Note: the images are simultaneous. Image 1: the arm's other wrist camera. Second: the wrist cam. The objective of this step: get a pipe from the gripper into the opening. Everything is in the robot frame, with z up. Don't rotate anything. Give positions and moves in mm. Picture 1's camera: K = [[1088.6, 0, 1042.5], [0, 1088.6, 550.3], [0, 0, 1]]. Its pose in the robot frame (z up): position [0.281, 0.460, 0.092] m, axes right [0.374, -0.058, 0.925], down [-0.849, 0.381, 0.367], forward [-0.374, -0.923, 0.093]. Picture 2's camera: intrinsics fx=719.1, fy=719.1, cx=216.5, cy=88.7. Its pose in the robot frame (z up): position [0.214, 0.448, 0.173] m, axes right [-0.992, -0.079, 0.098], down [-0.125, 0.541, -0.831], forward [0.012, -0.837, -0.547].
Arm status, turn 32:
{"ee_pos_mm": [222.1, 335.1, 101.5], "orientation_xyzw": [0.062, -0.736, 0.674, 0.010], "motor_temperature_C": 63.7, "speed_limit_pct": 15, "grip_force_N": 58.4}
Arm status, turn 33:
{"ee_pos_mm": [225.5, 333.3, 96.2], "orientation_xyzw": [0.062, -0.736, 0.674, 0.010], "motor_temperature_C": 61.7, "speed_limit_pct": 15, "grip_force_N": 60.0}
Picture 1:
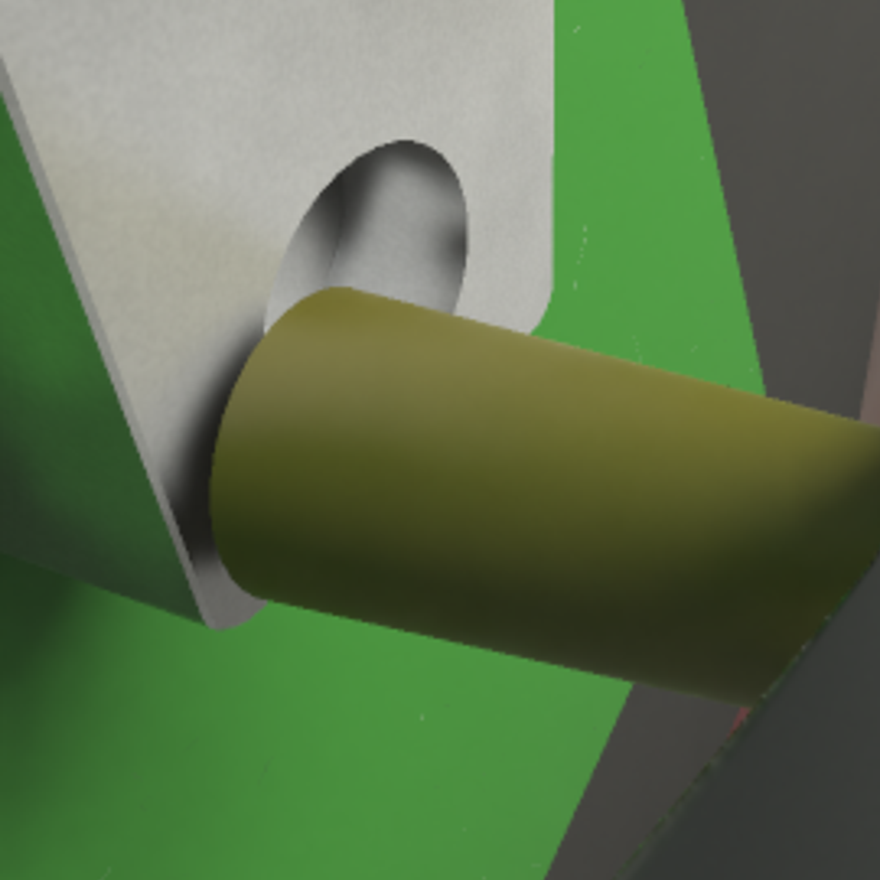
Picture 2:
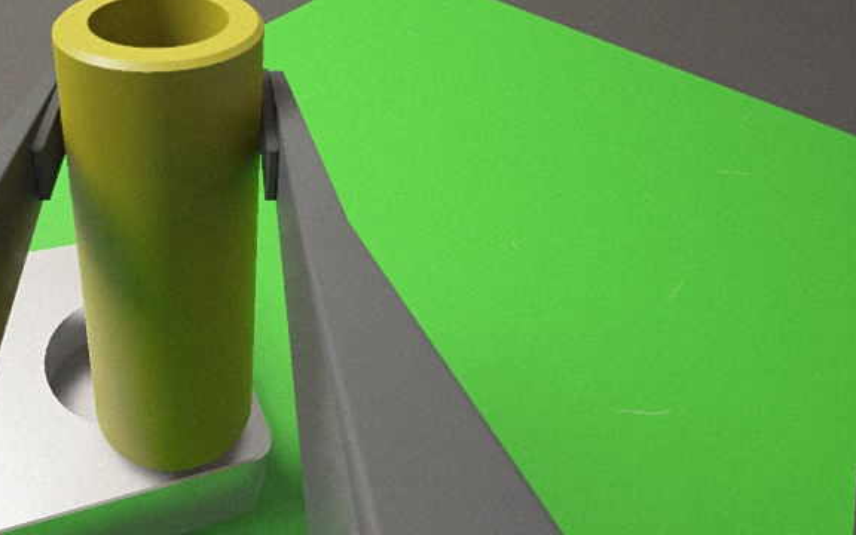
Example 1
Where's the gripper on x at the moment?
225.5
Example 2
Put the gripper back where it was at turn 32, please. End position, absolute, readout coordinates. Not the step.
[222.1, 335.1, 101.5]
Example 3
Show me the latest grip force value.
60.0 N
